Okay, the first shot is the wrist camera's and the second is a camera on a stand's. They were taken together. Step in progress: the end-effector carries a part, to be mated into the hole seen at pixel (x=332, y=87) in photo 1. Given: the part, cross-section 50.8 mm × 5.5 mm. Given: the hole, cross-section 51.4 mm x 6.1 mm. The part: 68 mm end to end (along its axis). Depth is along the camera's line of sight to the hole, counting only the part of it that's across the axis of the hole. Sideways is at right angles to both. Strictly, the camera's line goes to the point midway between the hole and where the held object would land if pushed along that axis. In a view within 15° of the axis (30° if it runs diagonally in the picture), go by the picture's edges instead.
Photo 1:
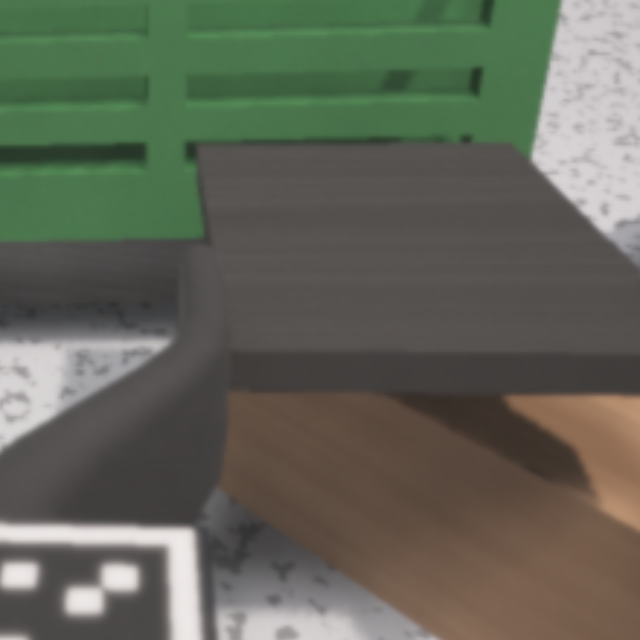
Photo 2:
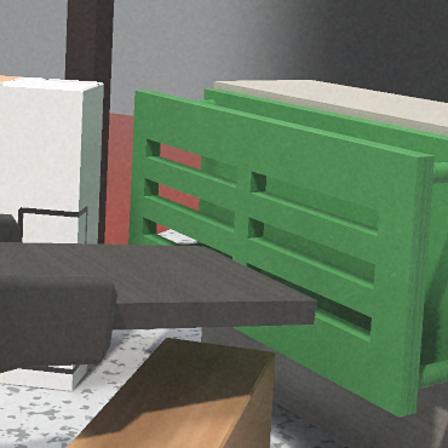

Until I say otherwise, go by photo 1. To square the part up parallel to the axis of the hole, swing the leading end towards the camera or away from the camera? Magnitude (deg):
Towards, 6.8°
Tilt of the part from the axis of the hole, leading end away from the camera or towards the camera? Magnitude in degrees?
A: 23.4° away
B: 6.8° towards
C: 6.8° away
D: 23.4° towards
C
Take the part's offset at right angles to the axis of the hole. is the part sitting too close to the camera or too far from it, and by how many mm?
too far from the camera, 5.6 mm
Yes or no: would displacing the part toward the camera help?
Yes
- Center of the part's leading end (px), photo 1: (350,159)
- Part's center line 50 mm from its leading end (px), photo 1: (426,296)
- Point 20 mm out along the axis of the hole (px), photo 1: (358,134)
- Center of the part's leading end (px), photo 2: (254,282)
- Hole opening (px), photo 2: (306,250)
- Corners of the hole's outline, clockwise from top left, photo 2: (248,217), (375,264), (373,289), (247,238)
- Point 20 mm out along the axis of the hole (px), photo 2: (242,258)
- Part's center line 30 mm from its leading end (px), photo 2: (148,282)
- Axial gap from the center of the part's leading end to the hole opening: 16.0 mm
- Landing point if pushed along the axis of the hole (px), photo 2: (305,274)
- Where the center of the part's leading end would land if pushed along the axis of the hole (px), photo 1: (331,120)
